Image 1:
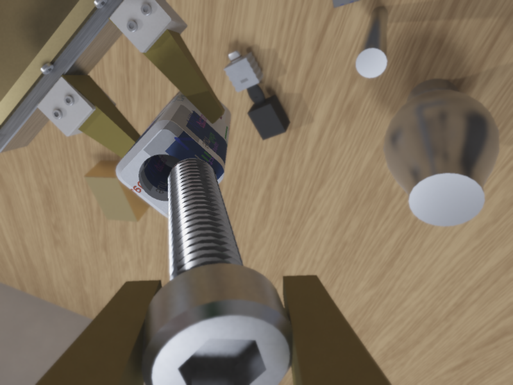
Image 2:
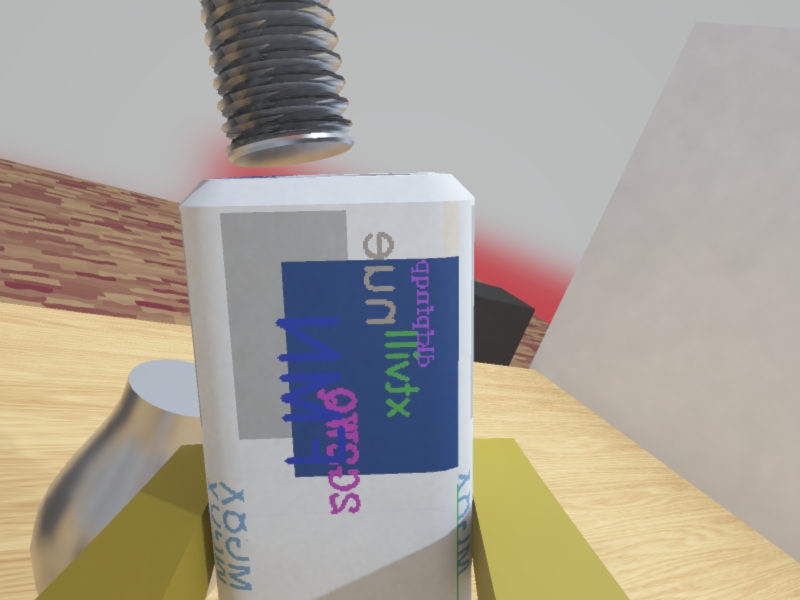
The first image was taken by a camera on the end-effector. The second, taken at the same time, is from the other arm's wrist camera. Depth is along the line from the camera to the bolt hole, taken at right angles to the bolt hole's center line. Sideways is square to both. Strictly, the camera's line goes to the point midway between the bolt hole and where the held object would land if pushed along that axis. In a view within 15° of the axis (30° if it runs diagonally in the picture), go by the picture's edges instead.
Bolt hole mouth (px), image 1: [164, 178]
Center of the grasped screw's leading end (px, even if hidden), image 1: [192, 179]
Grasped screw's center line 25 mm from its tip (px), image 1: [198, 215]
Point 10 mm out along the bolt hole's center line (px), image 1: [158, 191]
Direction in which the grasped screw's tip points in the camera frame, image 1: [-0.21, -0.42, 0.88]
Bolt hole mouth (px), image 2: [351, 175]
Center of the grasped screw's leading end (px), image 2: [293, 155]
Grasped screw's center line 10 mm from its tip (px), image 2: [278, 72]
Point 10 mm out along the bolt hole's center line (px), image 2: [347, 82]
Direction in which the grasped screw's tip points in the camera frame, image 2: [0.16, 0.98, 0.10]
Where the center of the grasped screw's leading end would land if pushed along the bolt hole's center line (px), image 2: [294, 175]
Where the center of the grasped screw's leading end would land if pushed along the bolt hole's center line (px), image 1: [193, 176]

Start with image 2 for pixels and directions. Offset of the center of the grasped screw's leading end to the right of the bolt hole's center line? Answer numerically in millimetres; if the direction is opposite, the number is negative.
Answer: -6.7

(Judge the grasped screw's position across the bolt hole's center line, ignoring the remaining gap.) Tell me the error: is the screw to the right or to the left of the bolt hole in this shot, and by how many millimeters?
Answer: To the left, 6.7 millimeters

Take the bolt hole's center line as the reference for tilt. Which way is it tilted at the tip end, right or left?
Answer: right

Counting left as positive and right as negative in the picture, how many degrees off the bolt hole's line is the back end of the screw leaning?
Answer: 7°

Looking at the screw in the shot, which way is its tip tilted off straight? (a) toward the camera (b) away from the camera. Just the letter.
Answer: a

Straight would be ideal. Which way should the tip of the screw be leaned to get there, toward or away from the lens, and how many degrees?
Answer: Away from the lens, 8°

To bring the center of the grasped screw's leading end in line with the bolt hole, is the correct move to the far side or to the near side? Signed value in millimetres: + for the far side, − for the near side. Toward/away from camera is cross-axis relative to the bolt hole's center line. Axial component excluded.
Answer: -7.0

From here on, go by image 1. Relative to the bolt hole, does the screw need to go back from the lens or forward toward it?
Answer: Back from the lens, 4.5 mm.

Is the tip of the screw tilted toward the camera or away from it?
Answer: away

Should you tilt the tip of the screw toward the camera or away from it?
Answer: toward
